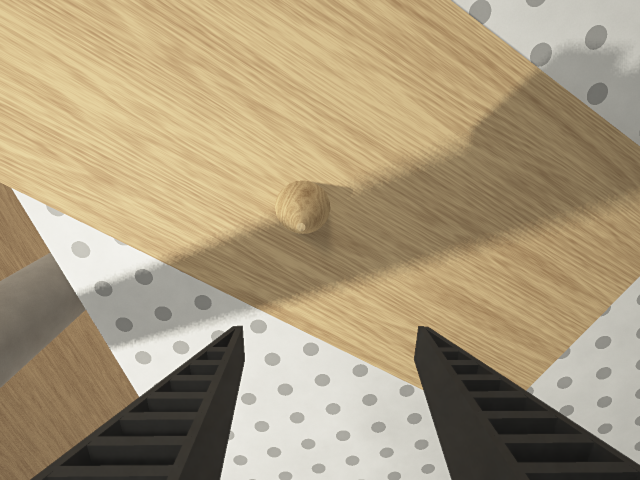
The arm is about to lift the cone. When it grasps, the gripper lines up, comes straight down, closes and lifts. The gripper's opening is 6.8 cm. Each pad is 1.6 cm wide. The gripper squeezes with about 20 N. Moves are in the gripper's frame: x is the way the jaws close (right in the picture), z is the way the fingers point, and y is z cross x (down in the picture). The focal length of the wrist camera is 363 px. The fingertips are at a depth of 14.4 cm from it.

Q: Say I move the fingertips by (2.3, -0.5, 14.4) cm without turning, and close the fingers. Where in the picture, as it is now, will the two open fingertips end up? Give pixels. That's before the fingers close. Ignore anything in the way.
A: (307, 220) and (396, 220)

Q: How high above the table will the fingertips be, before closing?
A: 3.3 cm

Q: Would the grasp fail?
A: Yes
